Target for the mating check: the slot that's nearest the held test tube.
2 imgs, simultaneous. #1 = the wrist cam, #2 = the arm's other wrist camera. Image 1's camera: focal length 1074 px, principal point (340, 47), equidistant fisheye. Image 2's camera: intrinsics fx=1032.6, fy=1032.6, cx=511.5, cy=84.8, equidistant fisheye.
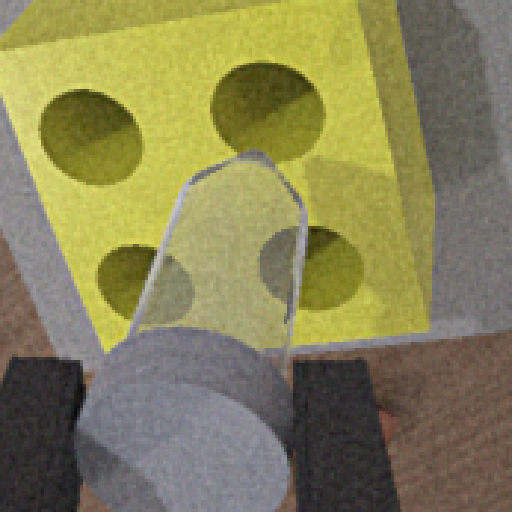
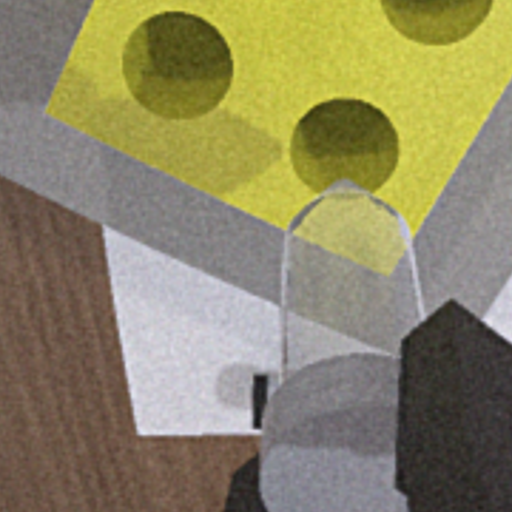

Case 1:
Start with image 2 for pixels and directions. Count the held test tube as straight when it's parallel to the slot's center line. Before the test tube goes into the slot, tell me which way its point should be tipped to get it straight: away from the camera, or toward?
Away
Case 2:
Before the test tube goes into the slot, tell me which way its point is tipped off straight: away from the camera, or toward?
Toward
